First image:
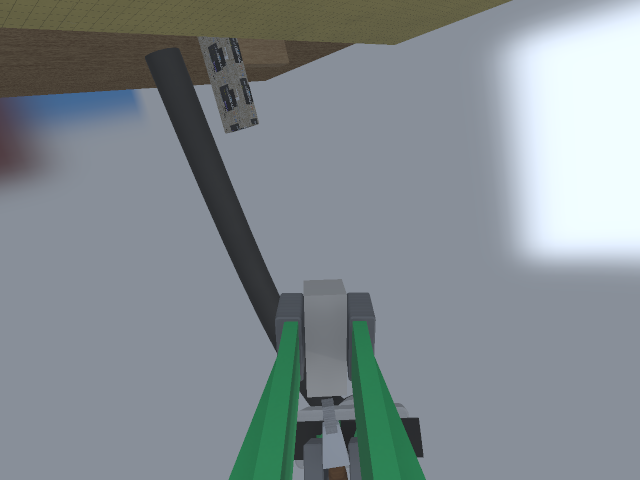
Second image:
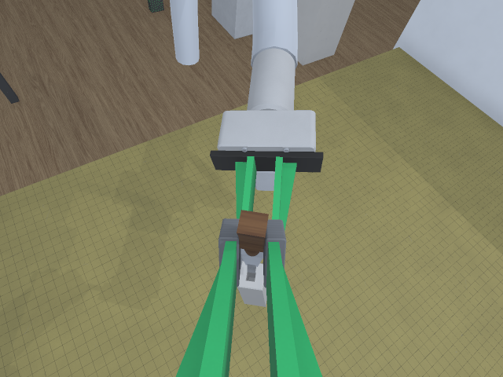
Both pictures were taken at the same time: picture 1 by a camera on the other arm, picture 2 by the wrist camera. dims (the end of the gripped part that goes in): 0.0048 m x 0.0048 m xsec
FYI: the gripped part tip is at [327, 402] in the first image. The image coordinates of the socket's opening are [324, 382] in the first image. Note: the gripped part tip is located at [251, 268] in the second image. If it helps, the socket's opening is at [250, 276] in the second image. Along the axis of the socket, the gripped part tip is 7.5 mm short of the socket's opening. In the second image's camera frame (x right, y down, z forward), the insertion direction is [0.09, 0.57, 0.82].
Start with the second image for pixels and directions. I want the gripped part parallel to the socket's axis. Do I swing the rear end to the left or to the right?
left

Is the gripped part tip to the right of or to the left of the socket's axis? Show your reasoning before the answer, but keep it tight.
Tip at [251, 268], socket at [250, 276]
Gap along the axis ≈ 7.5 mm
Pushed straight in, it lands at [253, 272]
Its miss has a component of 3.1 px to the right
Scale that way ≈ 1.65 px/mm
Offset = 3.1 / 1.65 = 1.9 mm
So: right

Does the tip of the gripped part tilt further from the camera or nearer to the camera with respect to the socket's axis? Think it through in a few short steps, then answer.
If it were straight, the gripped part would be seen about 20° from end-on
It's seen about 15° from end-on
Its rear end leans 20 - 15 = 5° nearer to the camera, so its tip points further from the camera
So: further
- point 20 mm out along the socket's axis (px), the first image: [325, 424]
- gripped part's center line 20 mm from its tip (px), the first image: [333, 441]
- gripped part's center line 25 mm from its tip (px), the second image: [252, 255]
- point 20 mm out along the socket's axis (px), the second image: [247, 264]
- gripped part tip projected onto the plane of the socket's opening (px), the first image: [327, 386]

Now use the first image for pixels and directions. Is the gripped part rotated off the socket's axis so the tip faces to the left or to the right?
left

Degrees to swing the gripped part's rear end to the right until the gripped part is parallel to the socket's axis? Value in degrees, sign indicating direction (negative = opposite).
-6
